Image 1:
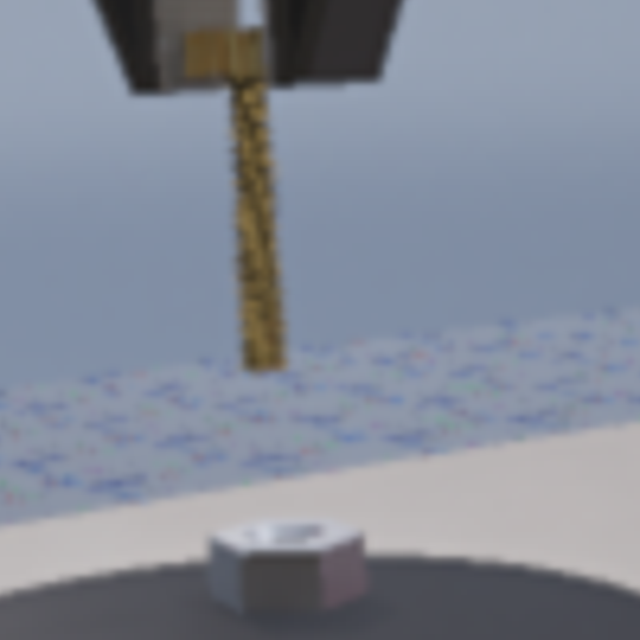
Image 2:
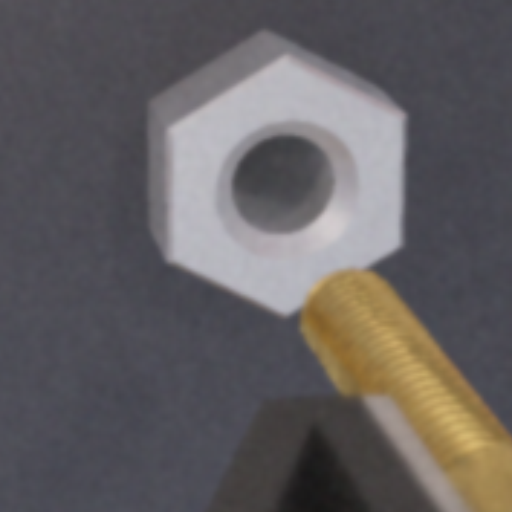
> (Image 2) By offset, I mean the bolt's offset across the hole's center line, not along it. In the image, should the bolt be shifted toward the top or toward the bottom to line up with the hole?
Toward the top
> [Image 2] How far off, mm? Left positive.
0.8 mm
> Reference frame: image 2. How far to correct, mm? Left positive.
-0.8 mm
